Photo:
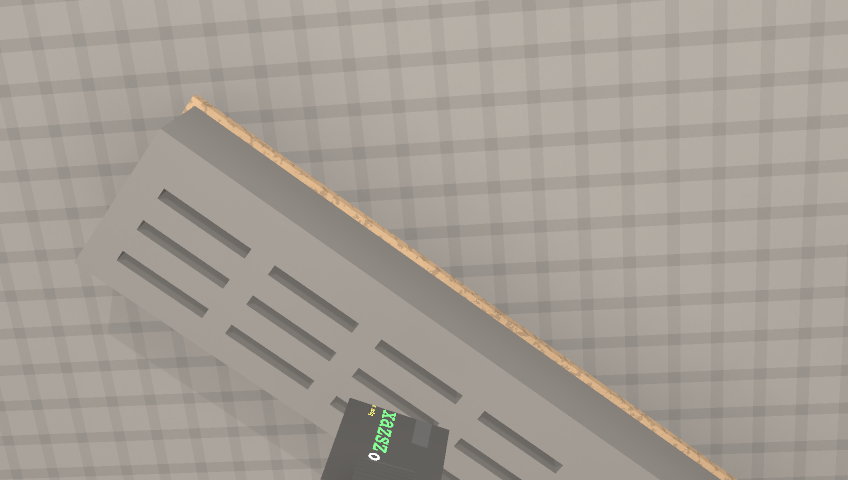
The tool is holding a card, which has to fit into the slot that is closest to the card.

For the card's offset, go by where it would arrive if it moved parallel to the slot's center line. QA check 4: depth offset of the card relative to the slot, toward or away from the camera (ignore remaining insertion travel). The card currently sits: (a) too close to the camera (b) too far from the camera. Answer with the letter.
b
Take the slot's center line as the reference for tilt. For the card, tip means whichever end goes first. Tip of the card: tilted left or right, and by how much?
Right by 2°
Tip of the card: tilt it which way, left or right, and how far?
2° to the left
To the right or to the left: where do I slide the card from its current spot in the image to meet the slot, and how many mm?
To the right, 3 mm
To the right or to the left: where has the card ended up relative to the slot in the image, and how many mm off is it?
To the left, 3 mm
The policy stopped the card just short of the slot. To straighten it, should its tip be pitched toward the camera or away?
Its tip should be pitched away from the camera.
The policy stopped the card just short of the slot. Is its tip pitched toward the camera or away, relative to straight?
Its tip is pitched toward the camera.
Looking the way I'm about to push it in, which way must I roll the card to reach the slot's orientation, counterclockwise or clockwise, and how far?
Clockwise, 19°.
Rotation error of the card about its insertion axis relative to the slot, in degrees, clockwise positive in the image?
-19
